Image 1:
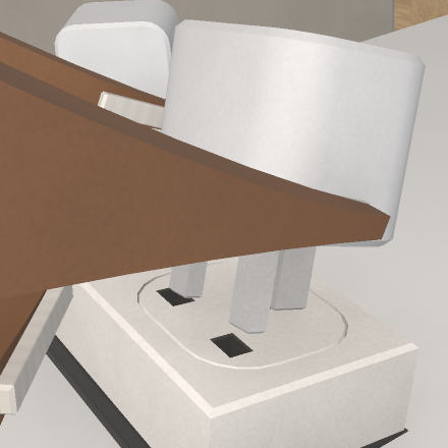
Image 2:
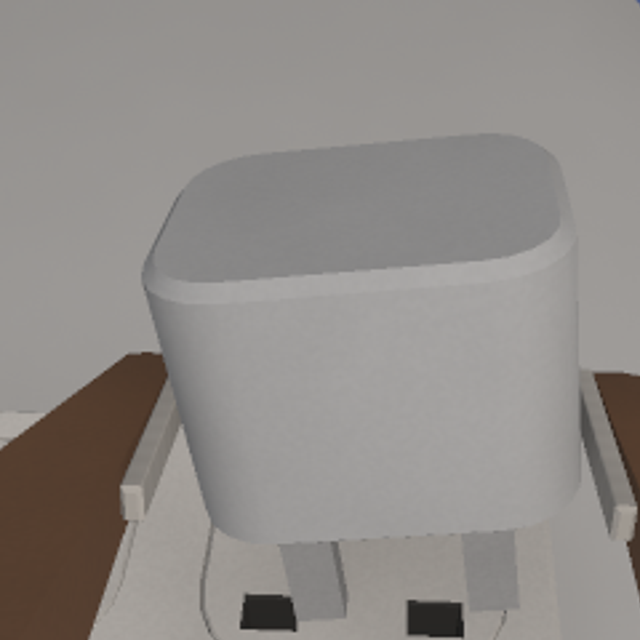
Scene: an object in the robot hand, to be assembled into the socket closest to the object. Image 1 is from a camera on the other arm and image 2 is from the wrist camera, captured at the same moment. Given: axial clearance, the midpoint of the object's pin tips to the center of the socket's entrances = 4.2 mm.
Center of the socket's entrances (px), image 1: x=241, y=309
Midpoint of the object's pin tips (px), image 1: x=254, y=309
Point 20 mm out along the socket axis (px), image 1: x=248, y=220
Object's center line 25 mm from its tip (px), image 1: x=274, y=185
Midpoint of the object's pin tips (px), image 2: x=409, y=552
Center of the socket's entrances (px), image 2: x=356, y=554
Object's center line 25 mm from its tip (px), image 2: x=388, y=405
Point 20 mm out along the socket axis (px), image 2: x=358, y=465
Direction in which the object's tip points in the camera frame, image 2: [0.11, 0.84, 0.53]
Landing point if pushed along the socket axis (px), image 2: x=408, y=569
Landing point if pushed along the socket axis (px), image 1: x=253, y=327
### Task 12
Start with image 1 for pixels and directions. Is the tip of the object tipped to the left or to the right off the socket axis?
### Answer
Left
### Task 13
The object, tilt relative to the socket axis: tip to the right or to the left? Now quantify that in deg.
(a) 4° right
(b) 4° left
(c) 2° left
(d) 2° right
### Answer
b
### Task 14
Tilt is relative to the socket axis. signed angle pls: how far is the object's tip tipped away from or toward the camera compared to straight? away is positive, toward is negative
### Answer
-14°
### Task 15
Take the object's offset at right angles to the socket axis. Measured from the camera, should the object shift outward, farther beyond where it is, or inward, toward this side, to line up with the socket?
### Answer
Outward
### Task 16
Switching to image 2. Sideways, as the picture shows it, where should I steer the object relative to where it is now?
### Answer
Further left
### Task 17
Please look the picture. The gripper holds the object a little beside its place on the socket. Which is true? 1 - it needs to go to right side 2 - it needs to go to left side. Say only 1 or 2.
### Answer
2
